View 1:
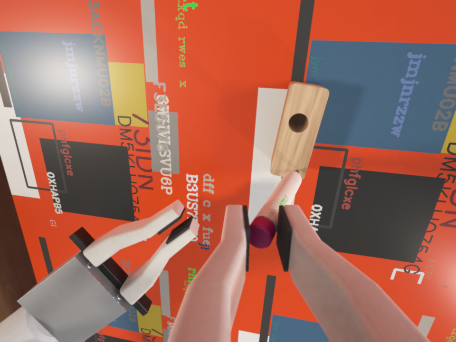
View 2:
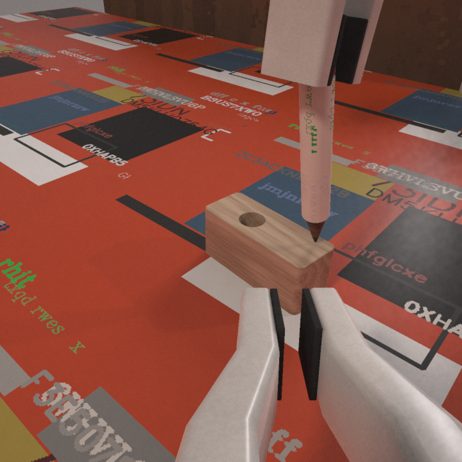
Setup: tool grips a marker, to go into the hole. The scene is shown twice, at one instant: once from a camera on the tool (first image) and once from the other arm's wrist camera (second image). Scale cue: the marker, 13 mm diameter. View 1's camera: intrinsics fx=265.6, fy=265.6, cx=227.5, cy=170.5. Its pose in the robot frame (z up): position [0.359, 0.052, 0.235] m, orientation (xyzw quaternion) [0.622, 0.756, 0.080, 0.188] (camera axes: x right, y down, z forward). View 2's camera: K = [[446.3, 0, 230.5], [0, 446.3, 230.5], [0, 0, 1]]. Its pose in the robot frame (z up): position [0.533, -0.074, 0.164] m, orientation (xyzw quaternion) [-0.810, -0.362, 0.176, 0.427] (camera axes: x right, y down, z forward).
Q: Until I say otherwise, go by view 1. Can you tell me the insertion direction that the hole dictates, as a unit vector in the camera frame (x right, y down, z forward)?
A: [0.18, -0.35, 0.92]

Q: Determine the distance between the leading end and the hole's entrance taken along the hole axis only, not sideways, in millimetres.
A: 1.5

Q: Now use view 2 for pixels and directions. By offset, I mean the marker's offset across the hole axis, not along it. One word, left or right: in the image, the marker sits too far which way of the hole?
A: right

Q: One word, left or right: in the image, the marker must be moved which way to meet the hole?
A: left

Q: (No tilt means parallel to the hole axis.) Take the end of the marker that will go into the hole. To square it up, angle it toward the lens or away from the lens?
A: Toward the lens

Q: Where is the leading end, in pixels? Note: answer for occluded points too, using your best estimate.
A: x=315, y=241

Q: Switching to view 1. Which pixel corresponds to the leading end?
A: x=297, y=170

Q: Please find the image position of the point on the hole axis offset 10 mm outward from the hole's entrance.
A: x=299, y=125

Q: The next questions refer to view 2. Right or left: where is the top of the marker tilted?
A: left

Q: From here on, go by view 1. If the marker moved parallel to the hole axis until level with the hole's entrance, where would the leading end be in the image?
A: x=297, y=169

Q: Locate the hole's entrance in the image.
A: x=298, y=123

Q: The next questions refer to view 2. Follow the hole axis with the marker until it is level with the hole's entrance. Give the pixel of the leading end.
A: x=315, y=243

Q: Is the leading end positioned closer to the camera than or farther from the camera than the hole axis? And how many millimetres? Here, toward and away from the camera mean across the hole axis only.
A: 15.8 mm closer

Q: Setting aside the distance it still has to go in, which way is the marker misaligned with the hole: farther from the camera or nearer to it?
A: Nearer

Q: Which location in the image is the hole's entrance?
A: x=252, y=219

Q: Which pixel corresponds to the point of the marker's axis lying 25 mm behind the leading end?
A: x=315, y=204

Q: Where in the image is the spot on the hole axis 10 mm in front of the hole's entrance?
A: x=253, y=203

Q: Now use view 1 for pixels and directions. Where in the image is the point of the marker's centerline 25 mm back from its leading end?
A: x=290, y=181
